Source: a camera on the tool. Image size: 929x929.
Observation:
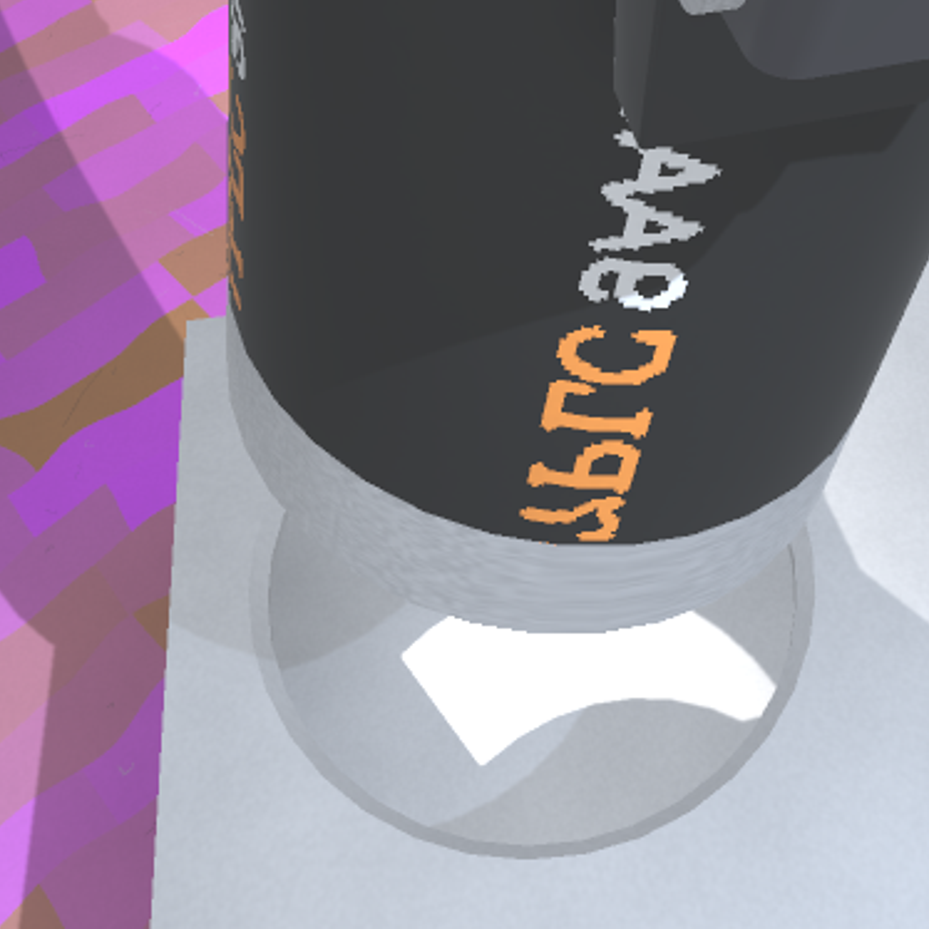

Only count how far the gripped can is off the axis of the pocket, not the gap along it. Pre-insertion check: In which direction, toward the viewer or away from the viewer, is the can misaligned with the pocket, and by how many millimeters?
Toward the viewer, 1.2 mm
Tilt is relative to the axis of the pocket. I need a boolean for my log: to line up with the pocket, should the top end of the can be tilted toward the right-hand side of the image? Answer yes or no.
no
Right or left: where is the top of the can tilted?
right
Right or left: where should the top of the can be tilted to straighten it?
left
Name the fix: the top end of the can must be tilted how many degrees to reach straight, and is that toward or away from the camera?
2 degrees toward the camera
